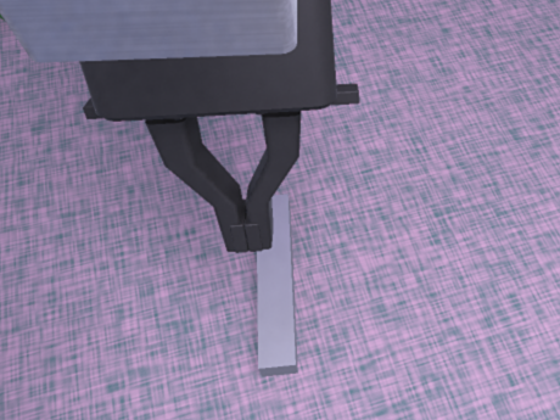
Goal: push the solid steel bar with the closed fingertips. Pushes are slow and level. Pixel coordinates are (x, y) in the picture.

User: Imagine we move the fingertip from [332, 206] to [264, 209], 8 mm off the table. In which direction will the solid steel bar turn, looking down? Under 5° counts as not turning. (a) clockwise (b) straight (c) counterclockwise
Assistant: c
